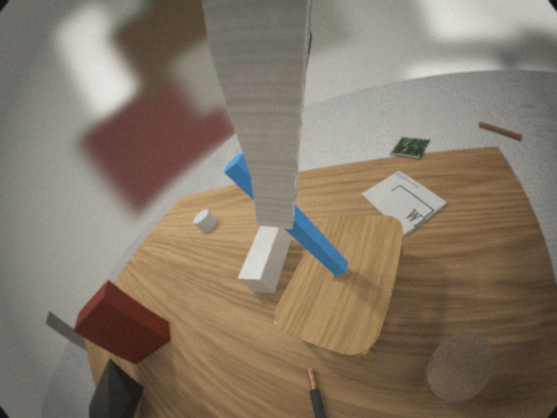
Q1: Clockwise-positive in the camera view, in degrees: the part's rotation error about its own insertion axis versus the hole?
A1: -22°
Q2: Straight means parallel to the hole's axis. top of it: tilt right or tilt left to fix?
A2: right
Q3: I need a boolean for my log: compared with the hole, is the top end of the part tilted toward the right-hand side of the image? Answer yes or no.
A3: no
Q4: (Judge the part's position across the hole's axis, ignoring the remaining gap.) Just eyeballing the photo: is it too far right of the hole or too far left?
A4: It's too far right.
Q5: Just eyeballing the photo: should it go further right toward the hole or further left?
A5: It should go further left.
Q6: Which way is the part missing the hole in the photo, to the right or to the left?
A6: It's missing it to the right.
